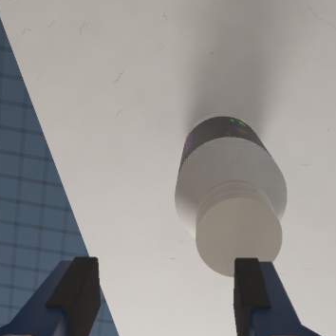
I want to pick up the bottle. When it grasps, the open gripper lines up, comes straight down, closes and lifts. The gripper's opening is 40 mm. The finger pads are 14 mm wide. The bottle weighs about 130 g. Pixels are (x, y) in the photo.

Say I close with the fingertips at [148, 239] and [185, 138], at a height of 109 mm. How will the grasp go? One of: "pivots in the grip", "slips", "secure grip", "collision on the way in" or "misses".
misses
